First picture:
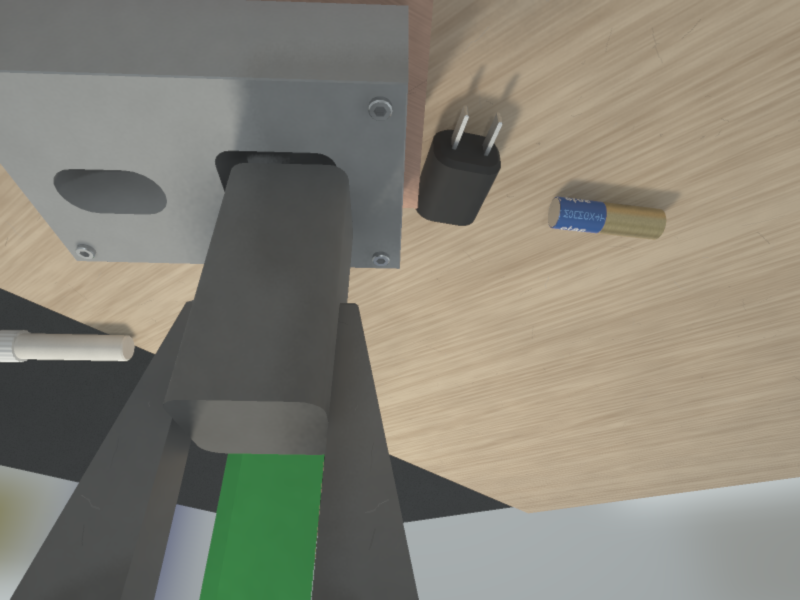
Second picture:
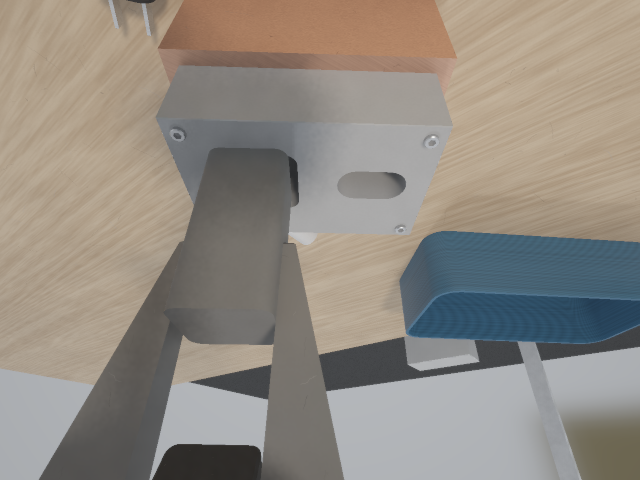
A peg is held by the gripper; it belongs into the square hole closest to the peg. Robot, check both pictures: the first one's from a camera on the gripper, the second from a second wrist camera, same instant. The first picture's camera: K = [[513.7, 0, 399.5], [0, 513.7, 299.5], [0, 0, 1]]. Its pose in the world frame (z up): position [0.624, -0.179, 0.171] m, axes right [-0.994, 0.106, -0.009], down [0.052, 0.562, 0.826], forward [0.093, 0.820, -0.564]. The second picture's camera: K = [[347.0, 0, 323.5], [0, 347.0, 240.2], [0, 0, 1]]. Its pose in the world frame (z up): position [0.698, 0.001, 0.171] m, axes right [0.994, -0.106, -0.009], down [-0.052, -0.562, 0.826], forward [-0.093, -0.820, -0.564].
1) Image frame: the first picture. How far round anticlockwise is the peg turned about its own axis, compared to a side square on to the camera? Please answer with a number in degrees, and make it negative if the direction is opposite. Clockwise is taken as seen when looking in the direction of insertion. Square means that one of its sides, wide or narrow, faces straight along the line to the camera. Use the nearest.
15

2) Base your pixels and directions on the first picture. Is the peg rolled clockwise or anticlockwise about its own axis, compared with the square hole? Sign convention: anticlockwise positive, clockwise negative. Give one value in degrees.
0

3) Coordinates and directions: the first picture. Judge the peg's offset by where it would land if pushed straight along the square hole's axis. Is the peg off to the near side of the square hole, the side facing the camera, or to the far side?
far
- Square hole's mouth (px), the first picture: (283, 197)
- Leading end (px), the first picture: (295, 207)
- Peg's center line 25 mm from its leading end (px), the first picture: (281, 287)
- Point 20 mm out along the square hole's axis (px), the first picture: (270, 260)
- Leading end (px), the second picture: (252, 177)
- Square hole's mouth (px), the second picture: (261, 183)
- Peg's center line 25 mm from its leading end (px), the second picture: (243, 232)
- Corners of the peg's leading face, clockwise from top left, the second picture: (205, 147), (287, 149), (292, 202), (223, 201)
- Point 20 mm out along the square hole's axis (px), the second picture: (254, 225)
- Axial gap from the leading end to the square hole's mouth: 0 mm
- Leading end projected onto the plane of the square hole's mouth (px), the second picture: (252, 177)
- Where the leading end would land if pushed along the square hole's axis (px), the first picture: (295, 206)
